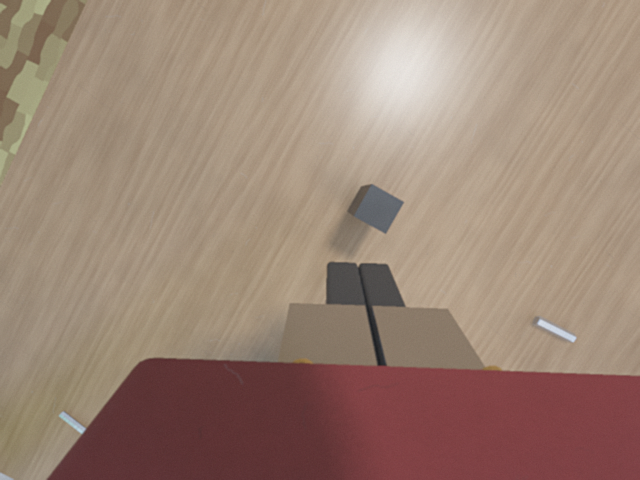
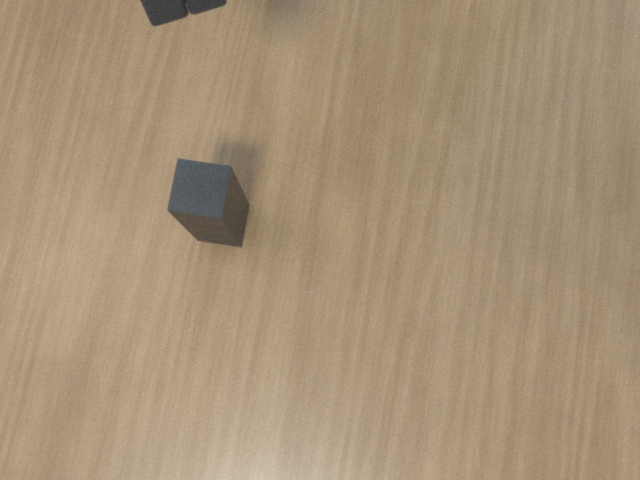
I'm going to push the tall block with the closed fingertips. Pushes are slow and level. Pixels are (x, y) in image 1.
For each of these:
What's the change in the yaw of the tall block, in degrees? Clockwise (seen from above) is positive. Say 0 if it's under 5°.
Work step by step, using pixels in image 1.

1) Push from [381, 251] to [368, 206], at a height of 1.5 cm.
Center of mass: [371, 207]
The line of the push goes through the center of mass.
That leaves almost no lever to turn it.
Answer: 0
